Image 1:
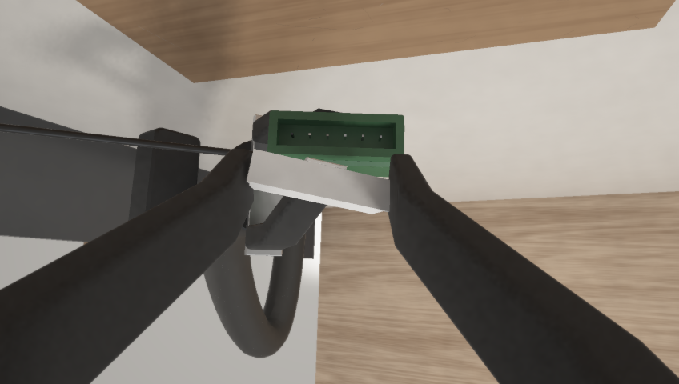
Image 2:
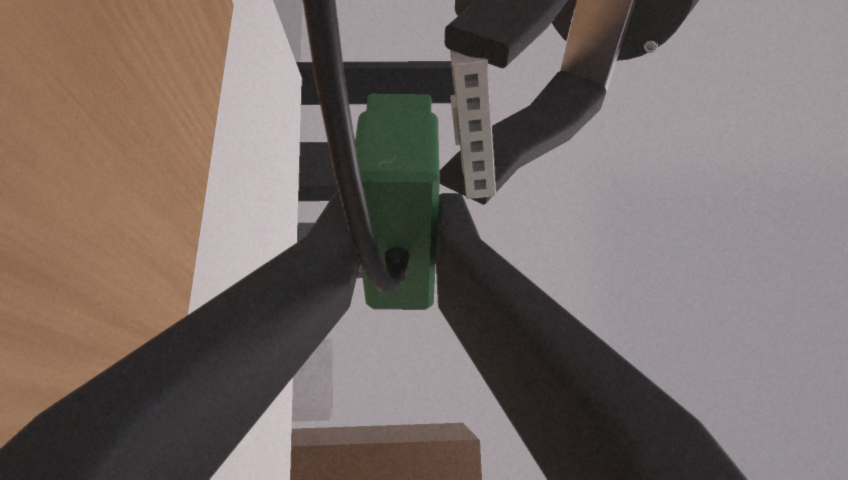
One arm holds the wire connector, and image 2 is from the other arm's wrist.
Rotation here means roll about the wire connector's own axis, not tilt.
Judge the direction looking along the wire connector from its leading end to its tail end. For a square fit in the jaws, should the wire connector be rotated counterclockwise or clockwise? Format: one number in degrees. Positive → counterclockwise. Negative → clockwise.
-9
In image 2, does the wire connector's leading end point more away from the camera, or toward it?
toward
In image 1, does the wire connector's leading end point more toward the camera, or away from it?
away
